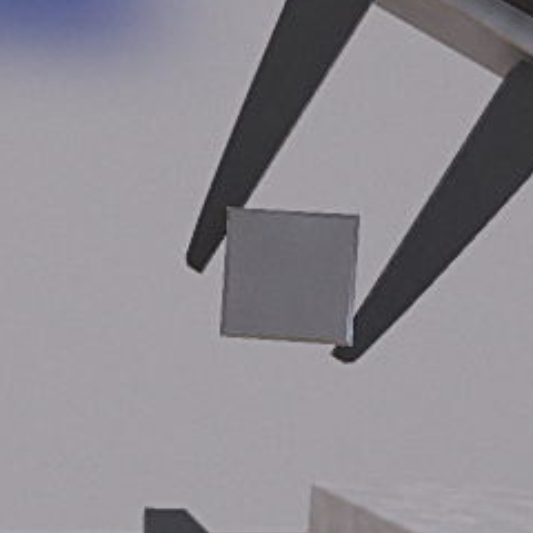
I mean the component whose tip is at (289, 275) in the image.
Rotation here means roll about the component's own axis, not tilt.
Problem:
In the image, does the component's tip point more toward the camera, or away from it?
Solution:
toward
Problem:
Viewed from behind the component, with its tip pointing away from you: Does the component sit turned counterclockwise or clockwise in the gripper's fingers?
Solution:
clockwise
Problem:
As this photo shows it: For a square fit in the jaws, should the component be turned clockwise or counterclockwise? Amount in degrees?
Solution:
clockwise, 28°
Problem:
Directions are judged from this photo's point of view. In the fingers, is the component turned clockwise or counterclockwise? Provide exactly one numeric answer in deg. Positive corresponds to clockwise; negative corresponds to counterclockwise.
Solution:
-28
